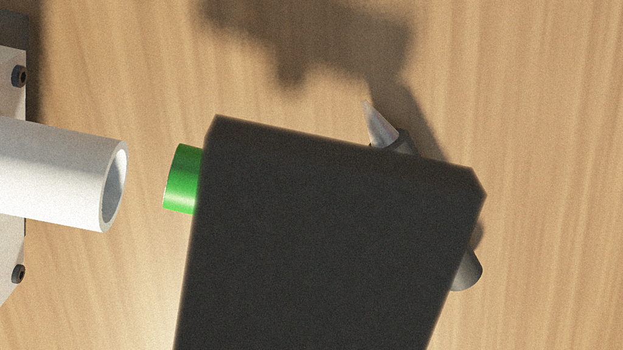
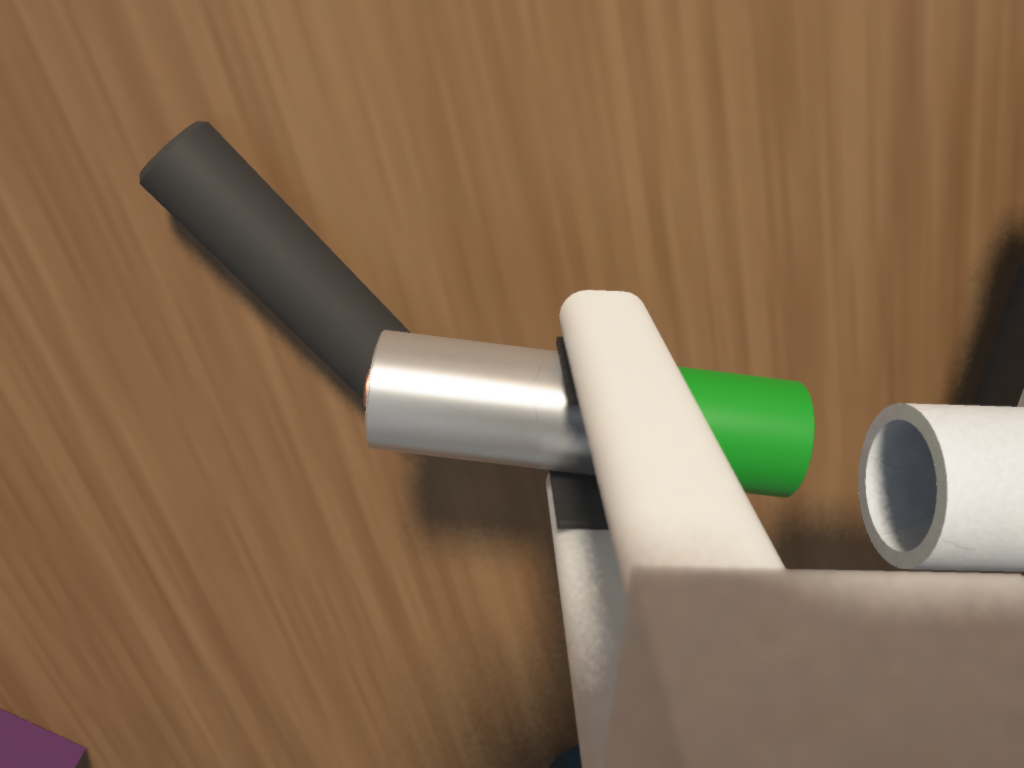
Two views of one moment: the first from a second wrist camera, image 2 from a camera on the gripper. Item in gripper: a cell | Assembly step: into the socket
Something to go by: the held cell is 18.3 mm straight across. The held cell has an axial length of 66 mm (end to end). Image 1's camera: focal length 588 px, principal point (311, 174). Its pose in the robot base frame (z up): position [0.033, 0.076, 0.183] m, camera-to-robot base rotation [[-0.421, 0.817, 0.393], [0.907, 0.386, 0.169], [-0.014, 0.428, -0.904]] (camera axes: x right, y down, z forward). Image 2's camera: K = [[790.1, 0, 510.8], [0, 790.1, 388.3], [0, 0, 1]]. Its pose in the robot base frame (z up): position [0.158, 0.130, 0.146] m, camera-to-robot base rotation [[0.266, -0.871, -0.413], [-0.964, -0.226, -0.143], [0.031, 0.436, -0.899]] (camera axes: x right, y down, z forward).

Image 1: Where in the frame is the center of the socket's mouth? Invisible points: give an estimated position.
(114, 186)
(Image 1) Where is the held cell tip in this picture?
(170, 175)
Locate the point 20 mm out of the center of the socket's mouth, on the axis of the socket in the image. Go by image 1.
(193, 202)
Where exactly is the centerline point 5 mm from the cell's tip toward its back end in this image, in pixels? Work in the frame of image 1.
(188, 179)
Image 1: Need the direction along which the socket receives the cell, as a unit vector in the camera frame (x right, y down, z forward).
[-0.98, -0.20, -0.08]
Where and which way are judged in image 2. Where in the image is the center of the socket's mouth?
(898, 485)
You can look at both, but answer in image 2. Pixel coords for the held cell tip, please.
(791, 439)
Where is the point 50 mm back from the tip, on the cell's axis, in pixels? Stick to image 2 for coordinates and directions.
(472, 400)
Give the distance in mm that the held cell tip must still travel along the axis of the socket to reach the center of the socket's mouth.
11 mm
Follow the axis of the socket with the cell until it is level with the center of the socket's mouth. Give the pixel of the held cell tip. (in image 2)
(861, 441)
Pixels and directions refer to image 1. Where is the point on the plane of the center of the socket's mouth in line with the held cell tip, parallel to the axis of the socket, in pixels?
(128, 166)
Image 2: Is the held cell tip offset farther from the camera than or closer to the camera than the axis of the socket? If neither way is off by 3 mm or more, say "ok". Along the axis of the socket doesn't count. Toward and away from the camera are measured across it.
Farther
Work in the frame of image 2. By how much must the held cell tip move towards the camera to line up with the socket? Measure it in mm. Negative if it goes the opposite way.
10
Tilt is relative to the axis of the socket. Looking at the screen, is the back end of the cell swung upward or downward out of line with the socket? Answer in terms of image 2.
upward
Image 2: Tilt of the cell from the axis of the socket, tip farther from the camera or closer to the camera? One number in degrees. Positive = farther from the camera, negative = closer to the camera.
-0.6
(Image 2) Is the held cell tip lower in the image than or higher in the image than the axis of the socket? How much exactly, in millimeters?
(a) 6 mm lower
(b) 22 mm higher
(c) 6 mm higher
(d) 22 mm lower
c
